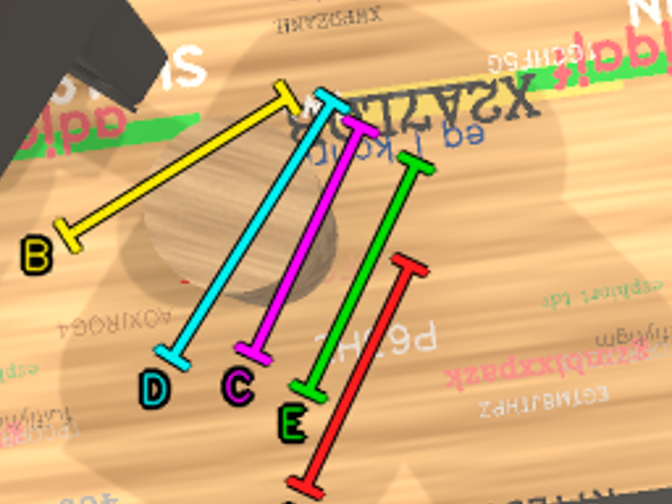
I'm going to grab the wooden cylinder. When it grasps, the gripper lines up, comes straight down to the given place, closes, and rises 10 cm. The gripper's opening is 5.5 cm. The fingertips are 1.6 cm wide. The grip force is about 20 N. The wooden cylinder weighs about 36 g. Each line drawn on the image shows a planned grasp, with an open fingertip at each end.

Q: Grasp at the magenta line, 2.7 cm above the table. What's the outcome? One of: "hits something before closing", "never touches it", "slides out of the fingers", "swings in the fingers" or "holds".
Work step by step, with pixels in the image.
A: Open fingertips: [253, 353] and [360, 126]
Way in: clear.
The fingers overlap it by 4.3 cm from their tips.
Width at the pads: 3.1 cm
Once gripped, the pads press on it about 15° from head-on.
Weight: about 36 g
Center of mass: [253, 223], 1.1 cm horizontally from the middle of where it's gripped
The pads can hold that.
Answer: holds
